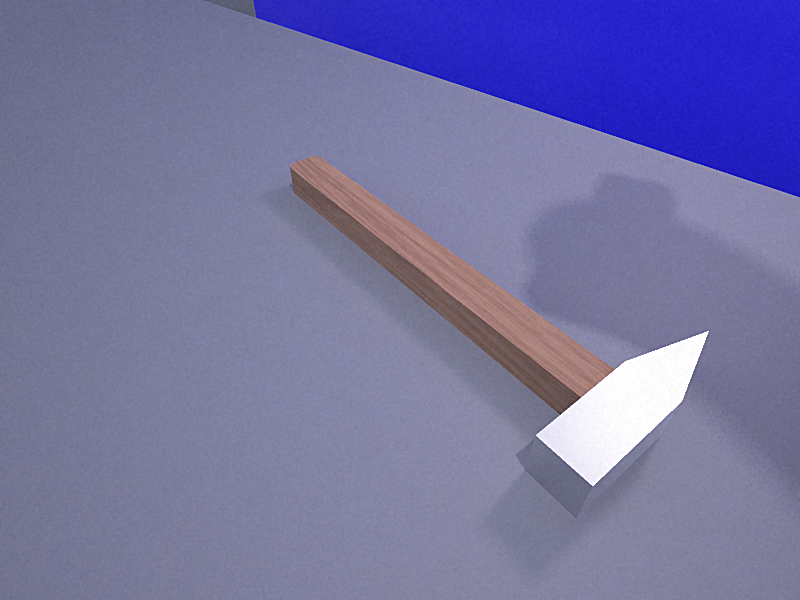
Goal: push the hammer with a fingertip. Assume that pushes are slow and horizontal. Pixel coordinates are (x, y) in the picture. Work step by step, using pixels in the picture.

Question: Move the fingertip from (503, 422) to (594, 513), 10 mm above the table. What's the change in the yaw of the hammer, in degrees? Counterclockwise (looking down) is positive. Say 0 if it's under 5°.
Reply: Center of mass: (583, 391)
Looking along the push, its line passes 38 mm right of the center of mass.
Pushing on the right turns it counterclockwise.
Answer: 30
